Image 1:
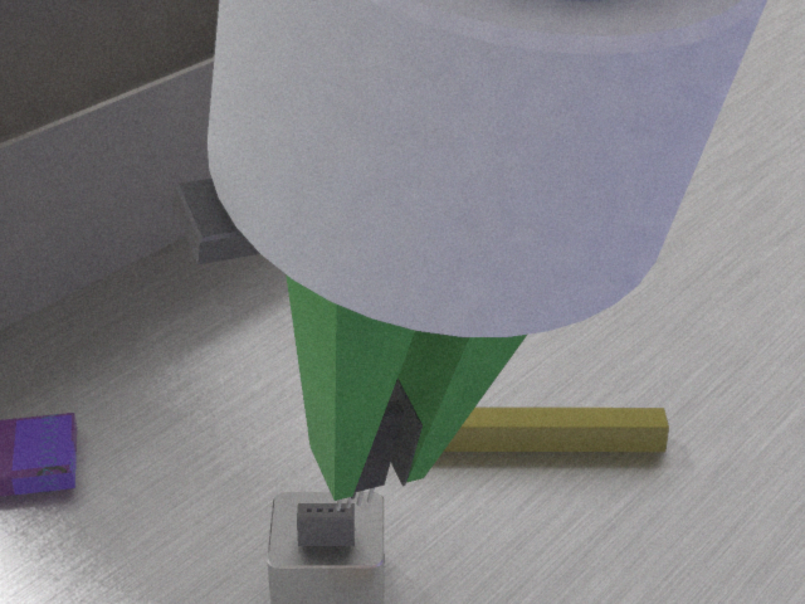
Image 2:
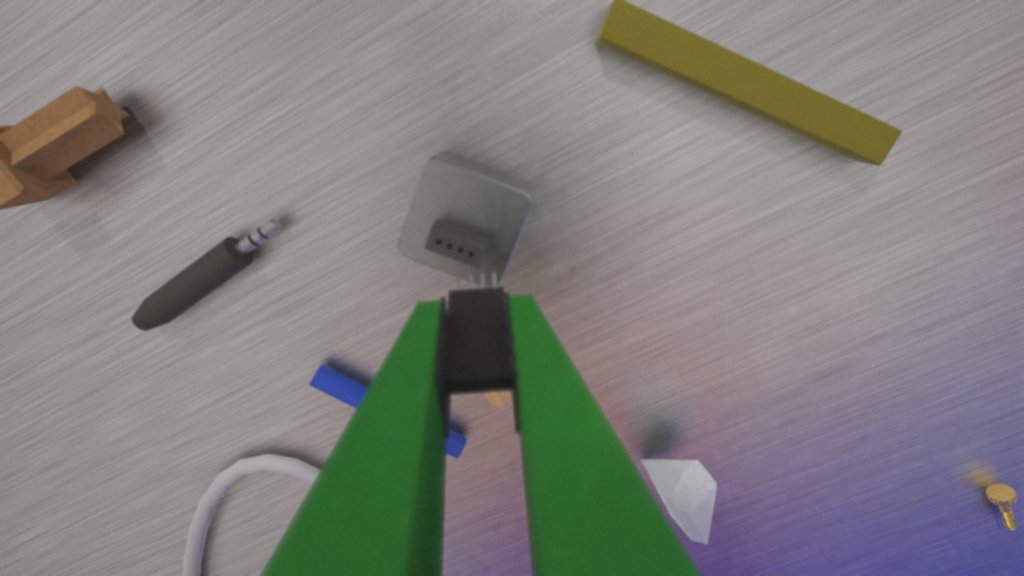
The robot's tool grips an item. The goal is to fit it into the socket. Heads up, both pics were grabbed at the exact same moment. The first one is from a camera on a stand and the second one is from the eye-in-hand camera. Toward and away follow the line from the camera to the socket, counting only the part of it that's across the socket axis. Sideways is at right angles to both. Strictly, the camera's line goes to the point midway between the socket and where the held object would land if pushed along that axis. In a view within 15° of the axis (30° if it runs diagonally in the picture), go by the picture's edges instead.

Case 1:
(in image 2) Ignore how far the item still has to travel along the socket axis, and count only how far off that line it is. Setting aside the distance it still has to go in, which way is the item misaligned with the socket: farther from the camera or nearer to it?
Farther

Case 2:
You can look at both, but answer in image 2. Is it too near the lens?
No

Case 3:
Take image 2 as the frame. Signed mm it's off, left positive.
-6.4 mm

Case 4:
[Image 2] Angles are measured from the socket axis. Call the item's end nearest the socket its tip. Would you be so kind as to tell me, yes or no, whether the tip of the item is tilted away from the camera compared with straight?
No

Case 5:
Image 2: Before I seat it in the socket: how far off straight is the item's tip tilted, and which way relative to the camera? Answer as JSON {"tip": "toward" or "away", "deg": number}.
{"tip": "toward", "deg": 12}

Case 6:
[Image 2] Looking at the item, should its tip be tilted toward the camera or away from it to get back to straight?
away

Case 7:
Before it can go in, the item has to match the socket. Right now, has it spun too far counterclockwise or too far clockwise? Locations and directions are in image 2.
counterclockwise

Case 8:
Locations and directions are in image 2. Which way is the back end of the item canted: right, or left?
It's canted right.

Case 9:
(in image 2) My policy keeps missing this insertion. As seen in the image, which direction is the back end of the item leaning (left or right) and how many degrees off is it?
Right, 9 degrees

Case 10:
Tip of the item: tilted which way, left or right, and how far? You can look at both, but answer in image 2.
9° to the left
